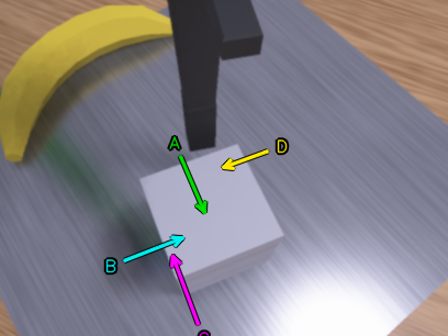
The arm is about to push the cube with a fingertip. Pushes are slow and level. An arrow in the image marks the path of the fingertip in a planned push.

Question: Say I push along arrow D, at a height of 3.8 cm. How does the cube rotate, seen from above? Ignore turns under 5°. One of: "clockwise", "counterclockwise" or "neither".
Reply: counterclockwise
